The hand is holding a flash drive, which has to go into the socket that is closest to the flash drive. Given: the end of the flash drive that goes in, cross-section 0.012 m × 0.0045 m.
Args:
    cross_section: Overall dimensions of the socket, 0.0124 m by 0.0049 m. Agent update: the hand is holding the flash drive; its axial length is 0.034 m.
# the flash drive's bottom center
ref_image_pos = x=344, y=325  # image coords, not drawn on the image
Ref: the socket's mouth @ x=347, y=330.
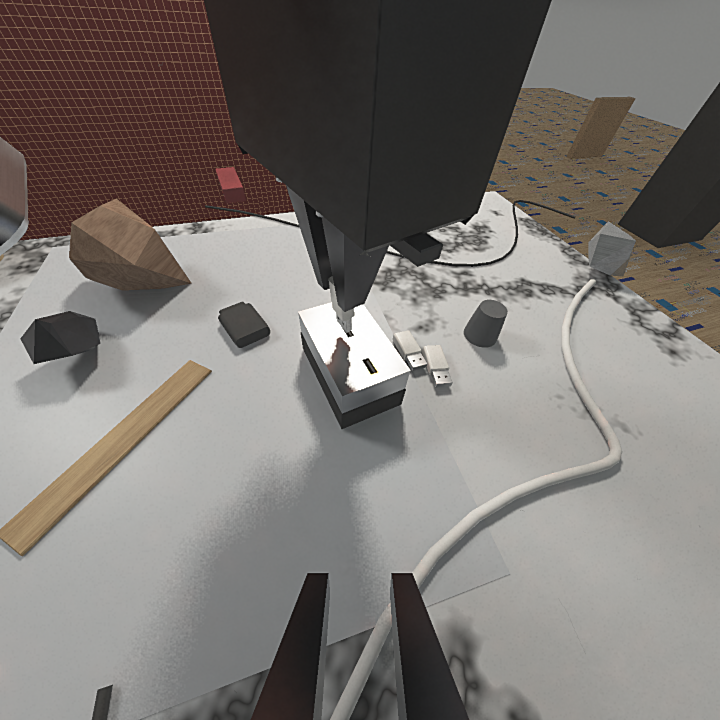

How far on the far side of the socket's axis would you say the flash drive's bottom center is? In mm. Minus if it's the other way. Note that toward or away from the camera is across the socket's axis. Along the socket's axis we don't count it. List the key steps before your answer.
Bottom at x=344, y=325, socket at x=347, y=330
Gap along the axis ≈ 7.8 mm
Pushed straight in, it lands at x=344, y=334
Its miss has a component of 3.5 px toward the camera
Scale that way ≈ 1.11 px/mm
Offset = 3.5 / 1.11 = 3.2 mm
Answer: -3.2
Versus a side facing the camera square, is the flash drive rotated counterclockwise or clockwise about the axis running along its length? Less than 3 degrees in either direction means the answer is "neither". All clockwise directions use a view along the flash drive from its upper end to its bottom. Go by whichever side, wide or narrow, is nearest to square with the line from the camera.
counterclockwise
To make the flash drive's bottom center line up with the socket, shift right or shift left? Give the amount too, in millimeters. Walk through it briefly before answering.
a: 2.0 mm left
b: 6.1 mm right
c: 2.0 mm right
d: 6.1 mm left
Bottom at x=344, y=325, socket at x=347, y=330
Gap along the axis ≈ 7.8 mm
Pushed straight in, it lands at x=344, y=334
Its miss has a component of 3.1 px left
Scale that way ≈ 1.55 px/mm
Offset = 3.1 / 1.55 = 2.0 mm
Answer: c
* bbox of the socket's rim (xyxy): [340, 323, 354, 338]
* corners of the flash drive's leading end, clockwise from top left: x=336, y=321, x=342, y=317, x=352, y=330, x=346, y=333
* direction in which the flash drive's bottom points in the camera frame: [0.01, 0.56, 0.83]
